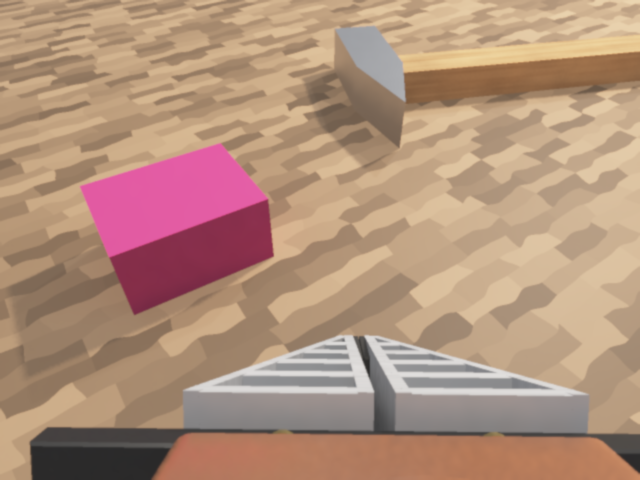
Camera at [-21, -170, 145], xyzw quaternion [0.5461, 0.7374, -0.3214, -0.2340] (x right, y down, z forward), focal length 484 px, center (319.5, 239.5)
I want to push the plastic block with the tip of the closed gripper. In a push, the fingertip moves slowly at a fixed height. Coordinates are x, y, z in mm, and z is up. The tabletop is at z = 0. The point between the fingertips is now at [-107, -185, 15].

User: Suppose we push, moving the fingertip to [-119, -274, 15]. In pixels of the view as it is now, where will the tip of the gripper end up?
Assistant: [133, 267]

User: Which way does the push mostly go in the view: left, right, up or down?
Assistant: left

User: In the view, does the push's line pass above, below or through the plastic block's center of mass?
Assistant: Below it

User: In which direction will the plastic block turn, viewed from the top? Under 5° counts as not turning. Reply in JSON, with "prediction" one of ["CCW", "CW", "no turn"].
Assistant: {"prediction": "CW"}
